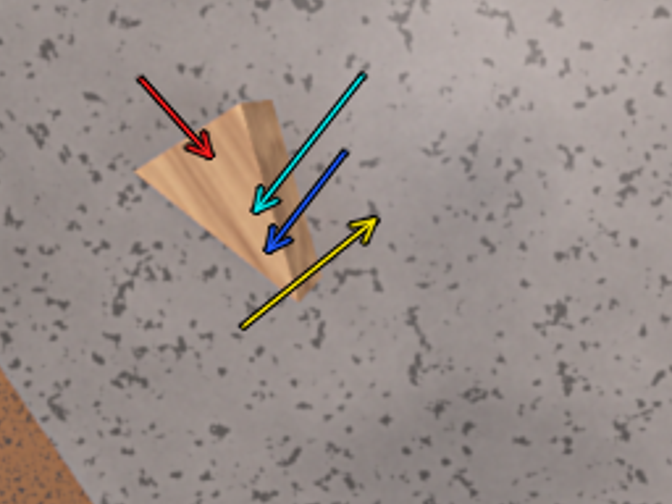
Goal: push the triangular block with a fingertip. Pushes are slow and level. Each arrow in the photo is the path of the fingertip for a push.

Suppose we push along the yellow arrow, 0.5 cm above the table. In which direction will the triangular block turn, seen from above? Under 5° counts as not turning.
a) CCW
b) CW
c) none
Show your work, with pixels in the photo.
The push goes from (243, 326) to (374, 220).
In the photo, it goes mostly right.
The center of mass is at (243, 187). Projected to the push's height, it's at (254, 181).
The push's line passes below the center of mass.
Pushing right, below the center of mass, turns it counterclockwise.
Answer: a
